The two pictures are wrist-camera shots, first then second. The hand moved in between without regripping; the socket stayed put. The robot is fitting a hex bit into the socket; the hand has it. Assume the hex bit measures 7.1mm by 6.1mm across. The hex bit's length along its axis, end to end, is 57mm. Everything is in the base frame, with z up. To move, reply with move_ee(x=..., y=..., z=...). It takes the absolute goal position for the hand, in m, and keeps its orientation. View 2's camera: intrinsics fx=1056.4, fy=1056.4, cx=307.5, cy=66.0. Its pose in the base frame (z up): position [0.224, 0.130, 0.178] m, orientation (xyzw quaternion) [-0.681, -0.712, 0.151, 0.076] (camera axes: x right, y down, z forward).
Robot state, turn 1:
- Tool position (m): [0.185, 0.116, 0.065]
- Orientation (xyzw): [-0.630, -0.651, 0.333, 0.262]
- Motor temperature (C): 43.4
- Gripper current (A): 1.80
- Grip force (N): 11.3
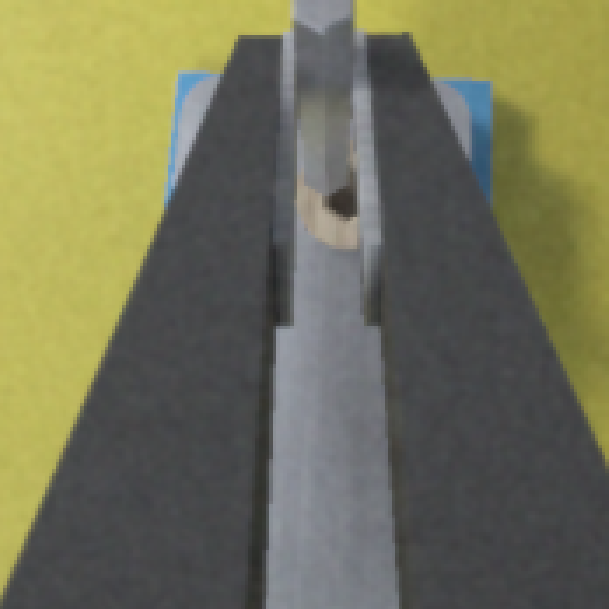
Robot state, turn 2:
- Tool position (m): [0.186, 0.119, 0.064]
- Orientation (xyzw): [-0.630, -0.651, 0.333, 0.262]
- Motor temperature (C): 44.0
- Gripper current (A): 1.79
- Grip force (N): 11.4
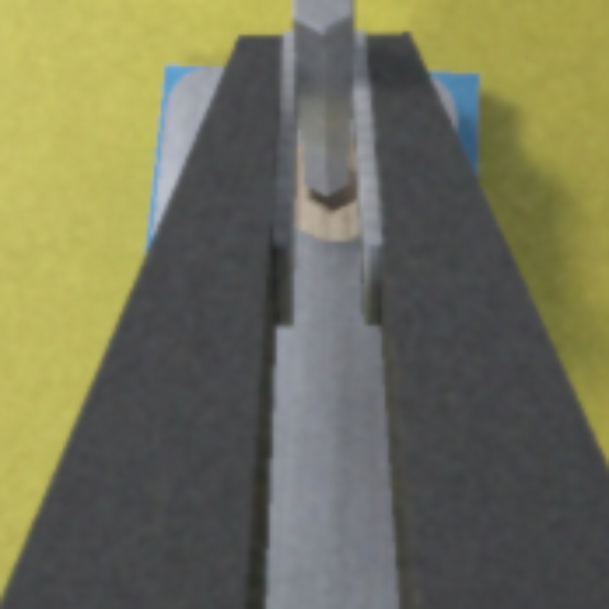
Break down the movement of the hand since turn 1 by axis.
[0.001, 0.003, -0.001]

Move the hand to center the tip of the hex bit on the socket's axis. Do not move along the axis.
move_ee(x=0.186, y=0.120, z=0.064)
